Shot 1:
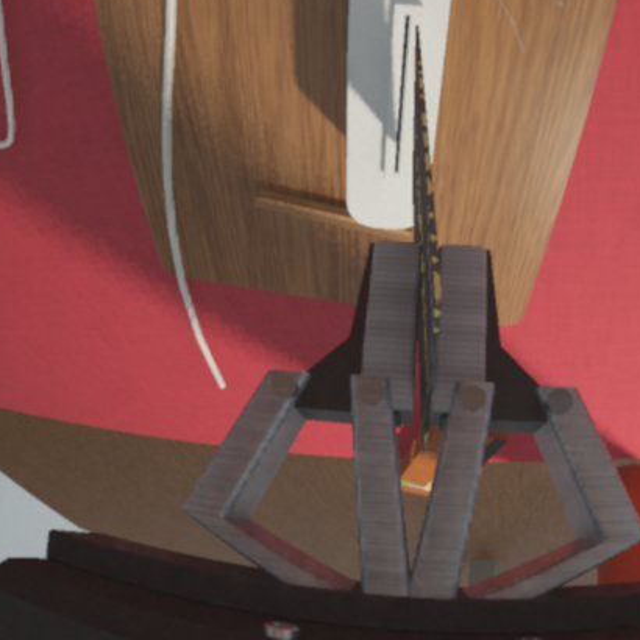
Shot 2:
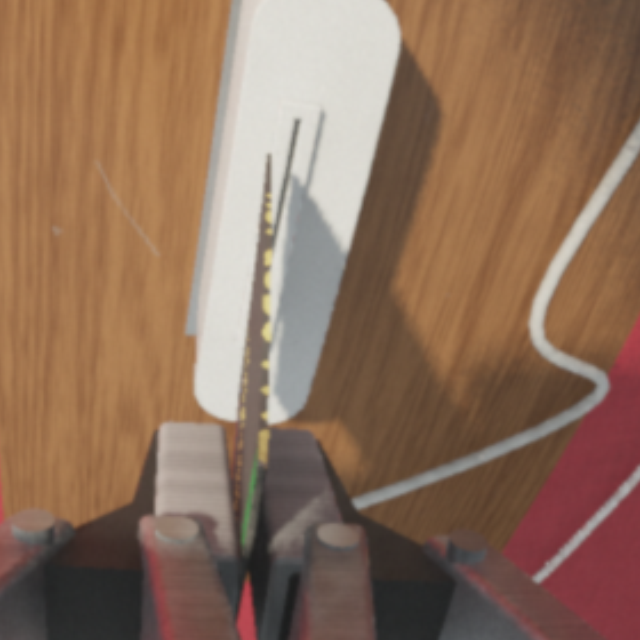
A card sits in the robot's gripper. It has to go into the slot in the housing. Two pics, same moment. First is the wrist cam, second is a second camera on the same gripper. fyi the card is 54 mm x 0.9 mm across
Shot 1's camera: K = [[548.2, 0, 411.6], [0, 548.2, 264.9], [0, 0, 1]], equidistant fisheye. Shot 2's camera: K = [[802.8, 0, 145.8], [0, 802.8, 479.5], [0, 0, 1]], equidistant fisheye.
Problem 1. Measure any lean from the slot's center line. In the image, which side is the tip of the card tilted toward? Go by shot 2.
Right

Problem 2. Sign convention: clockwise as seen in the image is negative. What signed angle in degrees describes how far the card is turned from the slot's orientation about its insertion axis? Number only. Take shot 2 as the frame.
3

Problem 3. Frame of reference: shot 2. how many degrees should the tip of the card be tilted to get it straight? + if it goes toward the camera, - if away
+5°

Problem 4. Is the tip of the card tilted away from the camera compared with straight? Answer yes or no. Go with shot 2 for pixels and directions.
yes

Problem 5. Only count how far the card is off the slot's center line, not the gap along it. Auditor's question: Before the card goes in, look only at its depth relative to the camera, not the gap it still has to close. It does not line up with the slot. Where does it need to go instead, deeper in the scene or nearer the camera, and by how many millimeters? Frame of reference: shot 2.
Nearer the camera, 1.8 mm

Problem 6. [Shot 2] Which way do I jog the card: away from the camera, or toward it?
toward

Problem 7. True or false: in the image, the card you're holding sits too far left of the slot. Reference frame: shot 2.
True
